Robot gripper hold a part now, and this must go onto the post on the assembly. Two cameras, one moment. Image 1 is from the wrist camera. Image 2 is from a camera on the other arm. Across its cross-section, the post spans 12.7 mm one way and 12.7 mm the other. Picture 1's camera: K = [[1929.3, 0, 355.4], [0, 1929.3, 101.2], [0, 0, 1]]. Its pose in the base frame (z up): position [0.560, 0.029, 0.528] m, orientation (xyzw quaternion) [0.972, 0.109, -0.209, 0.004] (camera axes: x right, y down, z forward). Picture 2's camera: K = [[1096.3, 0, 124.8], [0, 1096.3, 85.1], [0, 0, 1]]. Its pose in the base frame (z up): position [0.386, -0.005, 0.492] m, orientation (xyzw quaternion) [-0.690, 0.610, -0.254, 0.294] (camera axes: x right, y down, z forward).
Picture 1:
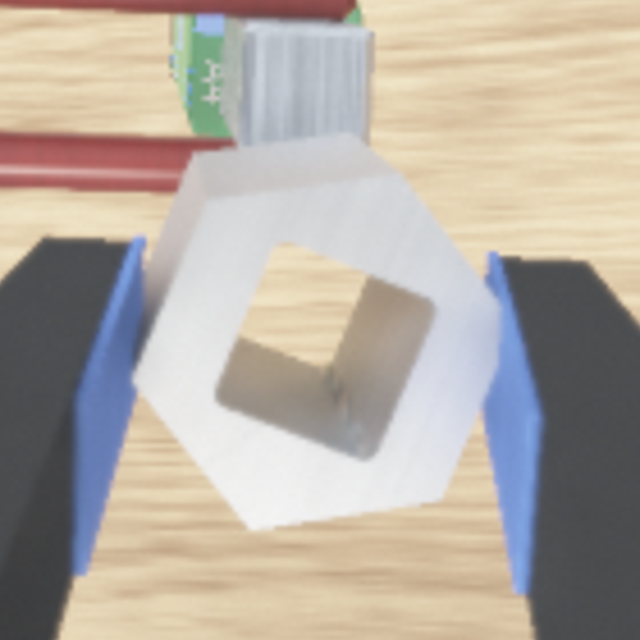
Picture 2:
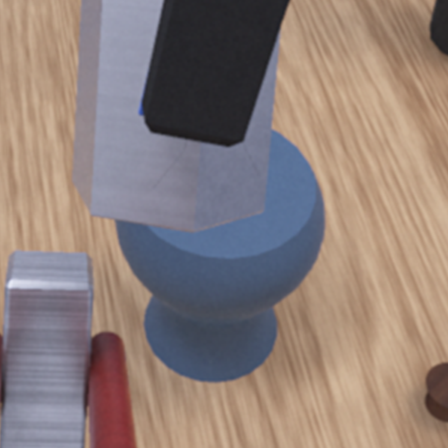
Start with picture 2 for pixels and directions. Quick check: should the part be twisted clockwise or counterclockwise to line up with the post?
counterclockwise
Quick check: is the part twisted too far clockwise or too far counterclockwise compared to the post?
clockwise
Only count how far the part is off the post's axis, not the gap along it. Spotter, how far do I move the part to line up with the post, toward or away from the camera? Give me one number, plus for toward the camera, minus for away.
-1.1 mm
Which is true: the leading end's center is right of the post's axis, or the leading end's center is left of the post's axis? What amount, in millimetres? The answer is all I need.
Right, 16.1 mm
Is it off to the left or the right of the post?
right
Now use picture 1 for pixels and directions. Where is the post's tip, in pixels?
(308, 92)
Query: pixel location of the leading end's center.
(289, 277)
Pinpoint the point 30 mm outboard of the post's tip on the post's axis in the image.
(342, 119)
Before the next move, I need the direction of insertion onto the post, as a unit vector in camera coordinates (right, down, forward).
[-0.12, -0.08, 0.99]
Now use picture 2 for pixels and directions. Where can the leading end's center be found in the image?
(165, 197)
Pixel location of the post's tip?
(50, 265)
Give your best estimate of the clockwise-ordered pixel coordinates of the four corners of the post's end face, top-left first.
(15, 250), (86, 252), (87, 281), (11, 279)
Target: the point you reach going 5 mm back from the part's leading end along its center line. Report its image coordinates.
(167, 164)
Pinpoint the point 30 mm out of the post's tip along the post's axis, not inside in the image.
(59, 65)
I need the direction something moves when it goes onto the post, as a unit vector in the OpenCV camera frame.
[-0.06, 0.97, 0.23]
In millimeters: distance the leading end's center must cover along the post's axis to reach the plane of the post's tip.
11.9 mm
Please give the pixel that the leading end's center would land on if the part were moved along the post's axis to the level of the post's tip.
(160, 274)
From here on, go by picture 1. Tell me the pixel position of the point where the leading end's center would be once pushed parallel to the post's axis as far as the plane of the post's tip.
(279, 256)
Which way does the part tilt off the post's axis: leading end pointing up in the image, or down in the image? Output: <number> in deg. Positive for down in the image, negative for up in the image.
0.0
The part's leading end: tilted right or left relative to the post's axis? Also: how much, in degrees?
0.0 degrees
